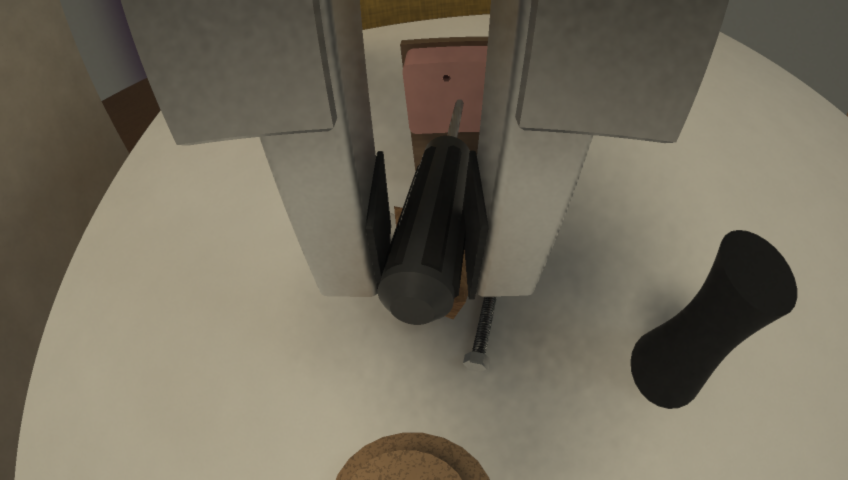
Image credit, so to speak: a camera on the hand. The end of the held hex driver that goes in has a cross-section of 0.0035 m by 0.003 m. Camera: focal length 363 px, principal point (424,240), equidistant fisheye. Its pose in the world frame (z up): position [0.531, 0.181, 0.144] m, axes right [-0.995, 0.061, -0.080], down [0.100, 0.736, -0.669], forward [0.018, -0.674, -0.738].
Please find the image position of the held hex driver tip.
(459,102)

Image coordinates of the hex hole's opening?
(446,78)

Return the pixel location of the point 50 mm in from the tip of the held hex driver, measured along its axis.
(446,159)

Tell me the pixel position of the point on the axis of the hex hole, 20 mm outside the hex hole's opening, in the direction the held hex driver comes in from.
(447,95)

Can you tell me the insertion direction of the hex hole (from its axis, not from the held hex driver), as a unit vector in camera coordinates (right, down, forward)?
[0.04, -0.74, 0.67]

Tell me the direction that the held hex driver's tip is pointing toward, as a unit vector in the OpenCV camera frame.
[0.16, -0.65, 0.74]

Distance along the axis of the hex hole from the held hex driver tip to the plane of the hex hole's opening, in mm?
29 mm

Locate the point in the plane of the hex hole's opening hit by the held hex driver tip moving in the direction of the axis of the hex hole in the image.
(457,76)

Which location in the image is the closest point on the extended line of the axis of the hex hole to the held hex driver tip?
(447,104)

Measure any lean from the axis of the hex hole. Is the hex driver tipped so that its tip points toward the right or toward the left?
Its tip points toward the right.

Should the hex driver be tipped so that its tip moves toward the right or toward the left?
Its tip should move toward the left.

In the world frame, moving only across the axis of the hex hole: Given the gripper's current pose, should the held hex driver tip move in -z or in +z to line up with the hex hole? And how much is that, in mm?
-z, 1 mm

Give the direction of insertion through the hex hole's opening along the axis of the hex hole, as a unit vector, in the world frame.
[-0.10, -1.00, 0.00]

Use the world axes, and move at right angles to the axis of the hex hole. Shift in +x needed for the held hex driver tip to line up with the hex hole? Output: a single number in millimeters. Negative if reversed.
5

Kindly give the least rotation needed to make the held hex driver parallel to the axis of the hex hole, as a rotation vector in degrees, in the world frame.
[-7, 1, 6]

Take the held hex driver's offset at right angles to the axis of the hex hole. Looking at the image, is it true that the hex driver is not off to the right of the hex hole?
No

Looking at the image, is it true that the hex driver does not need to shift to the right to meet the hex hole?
Yes

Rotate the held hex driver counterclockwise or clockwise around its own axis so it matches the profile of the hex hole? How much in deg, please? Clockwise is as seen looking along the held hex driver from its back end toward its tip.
Can't tell exactly from this view: probably between 1° clockwise and 35° counterclockwise. I'd look again from closer, or from another side.

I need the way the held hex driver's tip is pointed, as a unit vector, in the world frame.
[-0.21, -0.97, -0.12]

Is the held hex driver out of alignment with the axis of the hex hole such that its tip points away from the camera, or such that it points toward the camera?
away

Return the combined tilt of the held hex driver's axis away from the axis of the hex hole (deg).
10°
